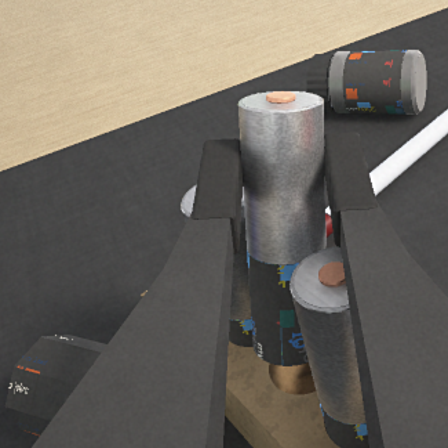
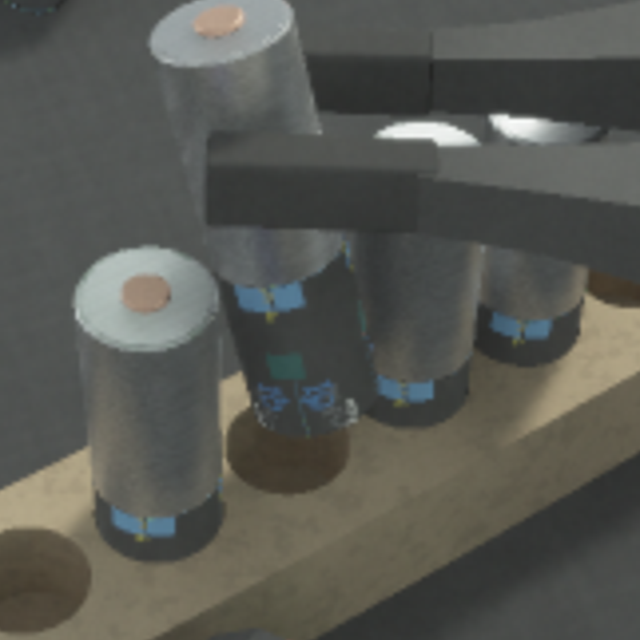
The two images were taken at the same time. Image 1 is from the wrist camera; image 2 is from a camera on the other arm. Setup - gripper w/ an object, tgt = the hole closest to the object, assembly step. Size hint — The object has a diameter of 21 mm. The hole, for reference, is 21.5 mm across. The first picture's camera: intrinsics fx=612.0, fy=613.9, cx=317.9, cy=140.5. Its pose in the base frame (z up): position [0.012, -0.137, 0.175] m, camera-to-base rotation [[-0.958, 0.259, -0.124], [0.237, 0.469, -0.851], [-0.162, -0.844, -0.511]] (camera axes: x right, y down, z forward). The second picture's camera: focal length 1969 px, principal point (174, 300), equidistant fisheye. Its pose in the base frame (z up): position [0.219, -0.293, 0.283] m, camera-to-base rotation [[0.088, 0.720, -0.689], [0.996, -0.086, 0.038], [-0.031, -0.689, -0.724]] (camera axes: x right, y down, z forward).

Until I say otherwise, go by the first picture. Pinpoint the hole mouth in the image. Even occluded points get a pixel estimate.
(303, 363)
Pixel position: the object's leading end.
(290, 342)
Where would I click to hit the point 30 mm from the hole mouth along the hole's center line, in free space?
(284, 291)
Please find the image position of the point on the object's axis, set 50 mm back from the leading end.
(283, 176)
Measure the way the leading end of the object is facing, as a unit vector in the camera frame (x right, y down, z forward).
[0.02, 0.95, 0.31]
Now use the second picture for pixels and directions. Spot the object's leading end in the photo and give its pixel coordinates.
(316, 395)
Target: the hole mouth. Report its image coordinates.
(287, 445)
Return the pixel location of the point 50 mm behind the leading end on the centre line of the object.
(250, 140)
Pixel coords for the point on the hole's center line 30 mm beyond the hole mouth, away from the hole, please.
(289, 324)
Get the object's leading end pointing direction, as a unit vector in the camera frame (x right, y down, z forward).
[0.24, 0.78, 0.57]
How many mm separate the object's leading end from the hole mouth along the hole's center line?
15 mm
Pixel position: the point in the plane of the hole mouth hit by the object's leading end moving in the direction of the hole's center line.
(314, 452)
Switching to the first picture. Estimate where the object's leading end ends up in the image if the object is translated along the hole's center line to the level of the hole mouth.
(299, 376)
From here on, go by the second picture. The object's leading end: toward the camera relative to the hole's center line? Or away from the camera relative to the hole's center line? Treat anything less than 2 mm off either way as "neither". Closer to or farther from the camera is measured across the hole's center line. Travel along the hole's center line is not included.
neither
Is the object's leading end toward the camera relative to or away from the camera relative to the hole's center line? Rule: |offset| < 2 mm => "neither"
neither
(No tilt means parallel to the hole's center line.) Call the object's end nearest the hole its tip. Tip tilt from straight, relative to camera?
9° toward the camera.
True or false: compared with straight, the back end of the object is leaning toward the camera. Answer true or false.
false
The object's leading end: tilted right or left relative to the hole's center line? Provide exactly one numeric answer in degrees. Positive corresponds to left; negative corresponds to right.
-12
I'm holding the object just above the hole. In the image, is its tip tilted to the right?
Yes
